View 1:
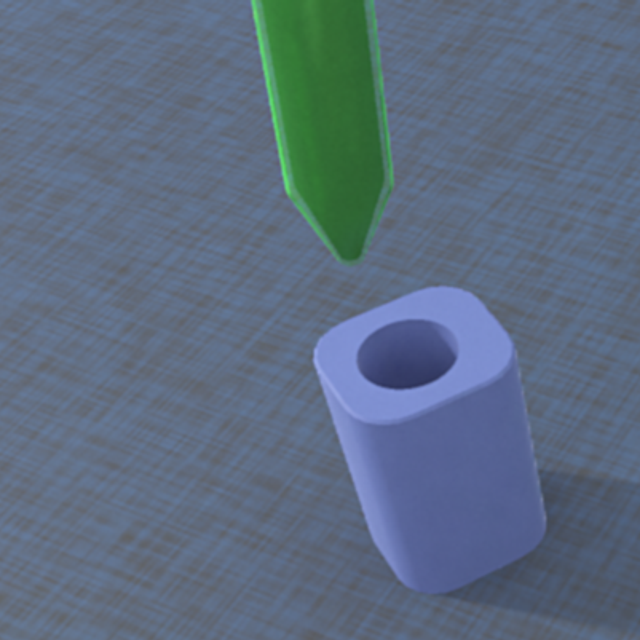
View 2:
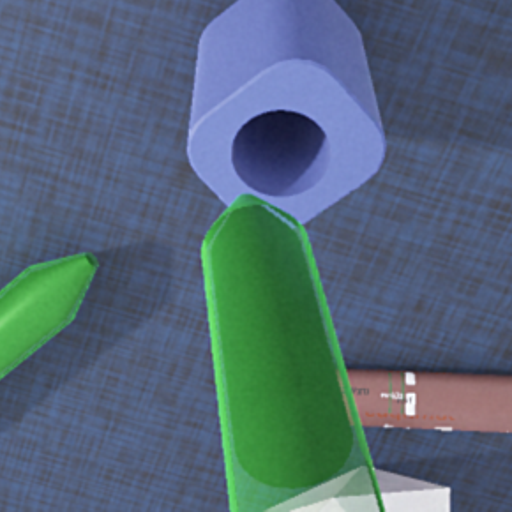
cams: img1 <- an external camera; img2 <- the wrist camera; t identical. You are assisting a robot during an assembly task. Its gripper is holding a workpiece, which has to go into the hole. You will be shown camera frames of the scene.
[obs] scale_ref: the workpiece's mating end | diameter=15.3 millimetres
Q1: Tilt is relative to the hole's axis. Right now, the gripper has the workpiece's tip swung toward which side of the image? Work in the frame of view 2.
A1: Left
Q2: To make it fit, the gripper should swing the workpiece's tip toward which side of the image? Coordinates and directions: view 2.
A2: Right
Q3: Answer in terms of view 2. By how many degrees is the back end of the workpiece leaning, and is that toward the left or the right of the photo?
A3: 6°, toward the right.
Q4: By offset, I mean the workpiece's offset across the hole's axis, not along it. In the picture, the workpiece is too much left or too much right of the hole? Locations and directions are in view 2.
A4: Too much left
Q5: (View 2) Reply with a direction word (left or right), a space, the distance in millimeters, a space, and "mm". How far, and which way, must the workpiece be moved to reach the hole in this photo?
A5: right 5.6 mm
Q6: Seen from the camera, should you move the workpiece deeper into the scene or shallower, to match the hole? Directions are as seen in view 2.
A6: Deeper
